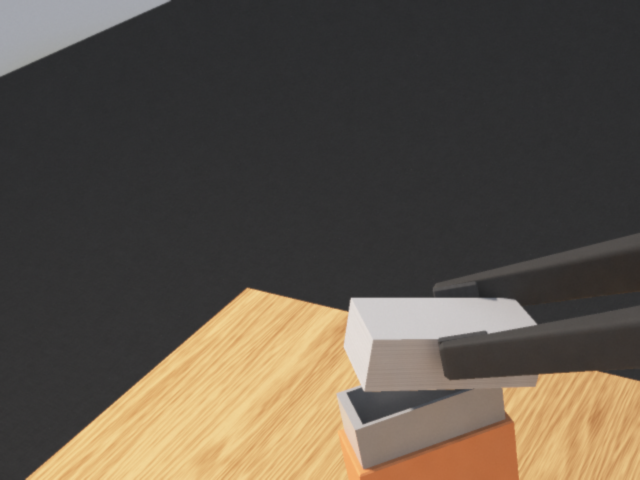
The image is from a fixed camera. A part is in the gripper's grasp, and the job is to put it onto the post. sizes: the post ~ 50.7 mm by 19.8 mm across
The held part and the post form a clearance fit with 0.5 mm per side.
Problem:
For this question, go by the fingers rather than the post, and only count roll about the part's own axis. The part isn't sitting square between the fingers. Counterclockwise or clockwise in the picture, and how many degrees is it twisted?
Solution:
Counterclockwise, 17°
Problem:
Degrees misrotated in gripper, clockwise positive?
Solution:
-17°
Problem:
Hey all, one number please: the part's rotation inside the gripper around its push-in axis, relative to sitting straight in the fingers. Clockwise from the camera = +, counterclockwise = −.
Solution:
-17°
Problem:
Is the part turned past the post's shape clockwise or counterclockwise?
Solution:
clockwise
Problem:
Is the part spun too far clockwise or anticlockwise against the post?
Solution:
clockwise
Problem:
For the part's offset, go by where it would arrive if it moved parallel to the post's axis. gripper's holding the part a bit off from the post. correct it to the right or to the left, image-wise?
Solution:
to the left
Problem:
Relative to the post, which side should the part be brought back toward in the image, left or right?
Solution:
Left
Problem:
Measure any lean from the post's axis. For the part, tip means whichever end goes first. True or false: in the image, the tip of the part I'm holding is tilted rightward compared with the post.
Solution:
False
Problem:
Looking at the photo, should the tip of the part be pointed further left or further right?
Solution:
It should be pointed further right.
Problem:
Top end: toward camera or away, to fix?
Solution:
toward
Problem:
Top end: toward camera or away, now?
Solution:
away
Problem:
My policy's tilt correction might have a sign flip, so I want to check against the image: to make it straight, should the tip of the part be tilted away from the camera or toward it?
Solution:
The tip should be tilted away from the camera.
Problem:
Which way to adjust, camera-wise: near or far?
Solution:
Far.
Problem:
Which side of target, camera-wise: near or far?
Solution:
Near.
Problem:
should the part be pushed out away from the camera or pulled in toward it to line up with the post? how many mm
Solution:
pushed out away from the camera, 3.5 mm
